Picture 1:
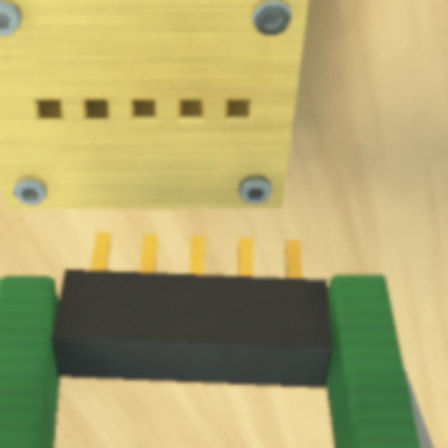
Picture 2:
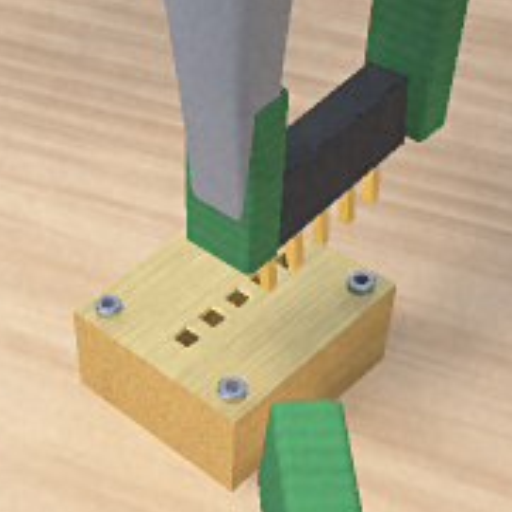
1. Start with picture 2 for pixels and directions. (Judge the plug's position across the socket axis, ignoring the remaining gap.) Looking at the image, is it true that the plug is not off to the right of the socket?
No

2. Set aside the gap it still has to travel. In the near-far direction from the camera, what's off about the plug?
It's too near the camera.

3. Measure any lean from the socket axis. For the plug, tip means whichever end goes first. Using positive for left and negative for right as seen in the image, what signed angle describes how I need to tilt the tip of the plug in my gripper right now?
6°
